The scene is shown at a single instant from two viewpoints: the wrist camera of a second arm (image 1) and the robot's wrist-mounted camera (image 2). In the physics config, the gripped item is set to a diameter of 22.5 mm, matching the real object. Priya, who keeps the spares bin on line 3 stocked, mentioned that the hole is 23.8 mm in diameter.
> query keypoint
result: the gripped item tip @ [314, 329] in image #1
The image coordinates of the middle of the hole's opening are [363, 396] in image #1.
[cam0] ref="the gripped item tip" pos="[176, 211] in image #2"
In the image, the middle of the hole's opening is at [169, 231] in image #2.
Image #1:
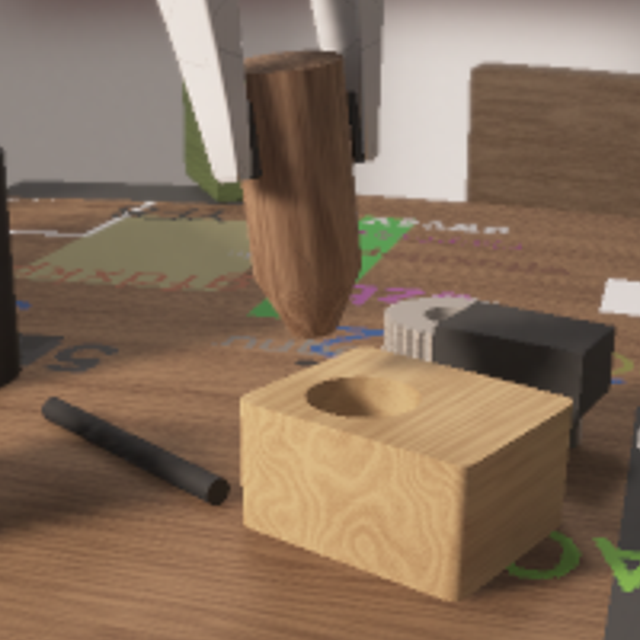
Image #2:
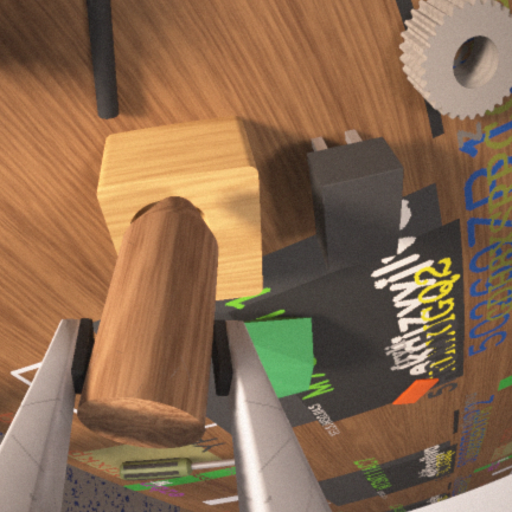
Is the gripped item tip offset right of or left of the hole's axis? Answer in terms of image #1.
left
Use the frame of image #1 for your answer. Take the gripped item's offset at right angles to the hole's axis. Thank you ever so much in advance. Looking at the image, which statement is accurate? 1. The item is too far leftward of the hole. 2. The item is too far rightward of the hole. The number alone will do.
1
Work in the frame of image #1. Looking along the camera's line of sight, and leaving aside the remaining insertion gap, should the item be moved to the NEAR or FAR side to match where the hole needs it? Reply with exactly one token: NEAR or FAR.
NEAR
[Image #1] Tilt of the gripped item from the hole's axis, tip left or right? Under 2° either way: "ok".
right
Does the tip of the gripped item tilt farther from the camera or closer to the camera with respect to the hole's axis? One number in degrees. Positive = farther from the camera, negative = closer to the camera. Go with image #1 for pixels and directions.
5
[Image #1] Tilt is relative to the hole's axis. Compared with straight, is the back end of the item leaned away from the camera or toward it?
Toward the camera
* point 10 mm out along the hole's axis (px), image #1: [364, 349]
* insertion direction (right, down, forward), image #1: [0.00, 0.89, 0.45]
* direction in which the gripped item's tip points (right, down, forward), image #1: [0.10, 0.84, 0.53]
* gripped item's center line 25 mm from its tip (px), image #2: [163, 286]
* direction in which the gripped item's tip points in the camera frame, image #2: [0.15, -0.70, 0.70]
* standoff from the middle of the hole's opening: 10.2 mm
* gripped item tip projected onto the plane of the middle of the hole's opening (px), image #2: [175, 186]
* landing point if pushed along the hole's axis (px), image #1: [314, 374]
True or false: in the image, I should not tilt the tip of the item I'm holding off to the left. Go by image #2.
False
